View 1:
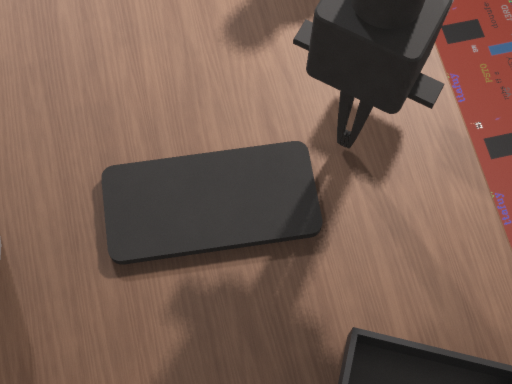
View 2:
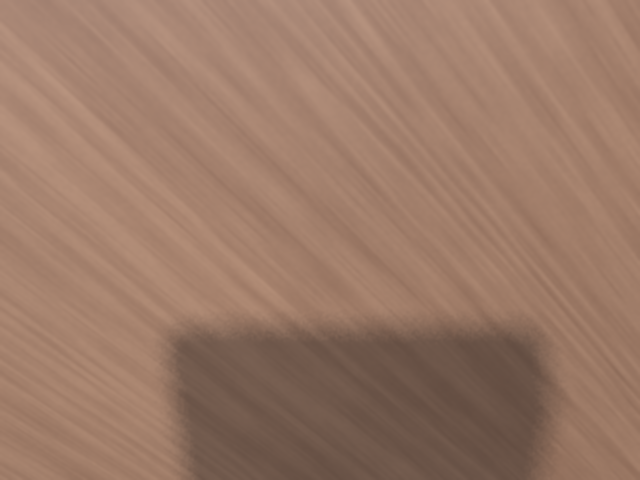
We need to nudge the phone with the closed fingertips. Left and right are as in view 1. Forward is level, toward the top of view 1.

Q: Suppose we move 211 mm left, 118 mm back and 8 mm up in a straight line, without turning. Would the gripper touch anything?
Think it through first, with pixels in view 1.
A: Path of the gripper's tip: (344, 143) to (55, 287)
Height above the table: 5 mm to 13 mm
After 25 mm, a finger hits the phone at (309, 155).
Answer: Yes
